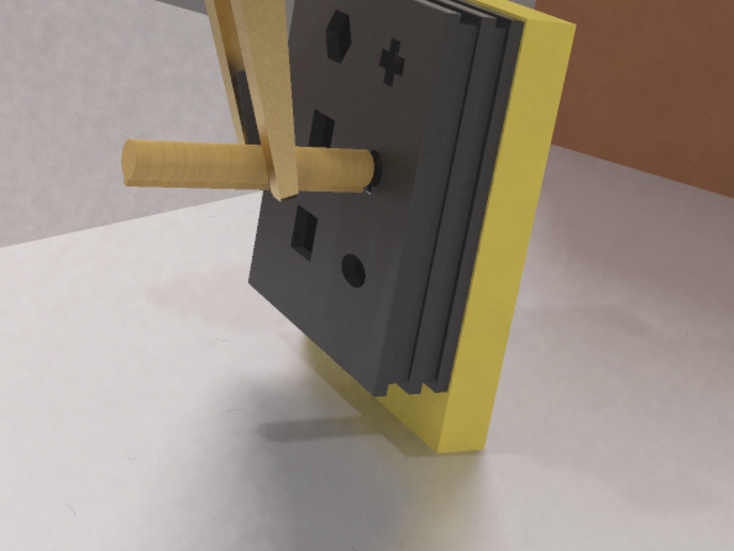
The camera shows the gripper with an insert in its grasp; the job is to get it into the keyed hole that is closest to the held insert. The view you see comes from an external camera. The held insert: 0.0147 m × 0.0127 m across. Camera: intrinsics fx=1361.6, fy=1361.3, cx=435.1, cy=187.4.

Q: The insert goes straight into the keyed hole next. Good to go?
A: Yes. It's lined up and straight, so guide it straight in.
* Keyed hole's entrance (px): (372, 168)
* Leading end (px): (364, 168)
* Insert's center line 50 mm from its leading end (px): (231, 163)
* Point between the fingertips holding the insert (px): (271, 187)
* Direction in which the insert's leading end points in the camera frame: [0.84, 0.02, 0.54]
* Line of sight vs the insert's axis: 60°
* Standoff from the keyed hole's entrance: 0.003 m
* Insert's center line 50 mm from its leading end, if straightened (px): (231, 162)
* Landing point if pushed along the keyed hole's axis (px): (372, 168)
